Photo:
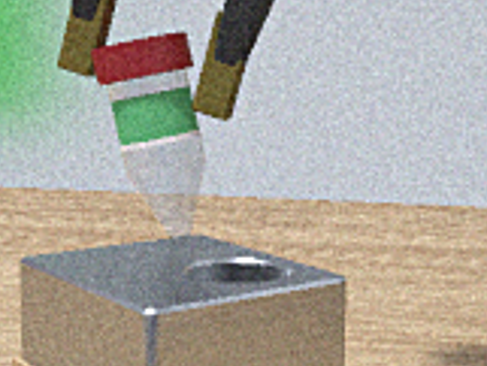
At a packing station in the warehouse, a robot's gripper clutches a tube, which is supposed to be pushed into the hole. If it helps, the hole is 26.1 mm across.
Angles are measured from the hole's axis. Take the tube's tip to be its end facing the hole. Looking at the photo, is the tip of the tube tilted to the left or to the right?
To the right.
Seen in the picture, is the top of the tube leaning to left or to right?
left
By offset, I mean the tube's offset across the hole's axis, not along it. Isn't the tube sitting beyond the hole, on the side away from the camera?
Yes
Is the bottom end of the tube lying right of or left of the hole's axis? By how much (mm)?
14.7 mm left
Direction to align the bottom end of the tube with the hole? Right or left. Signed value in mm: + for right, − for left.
14.7
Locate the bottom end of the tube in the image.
(182, 237)
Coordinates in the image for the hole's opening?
(236, 270)
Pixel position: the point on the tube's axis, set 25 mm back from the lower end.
(162, 149)
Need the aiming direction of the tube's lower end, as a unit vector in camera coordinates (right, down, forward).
[0.20, 0.97, 0.15]
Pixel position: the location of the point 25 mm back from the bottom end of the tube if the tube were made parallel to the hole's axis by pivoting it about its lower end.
(182, 148)
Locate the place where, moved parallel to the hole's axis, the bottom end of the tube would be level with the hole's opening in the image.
(182, 246)
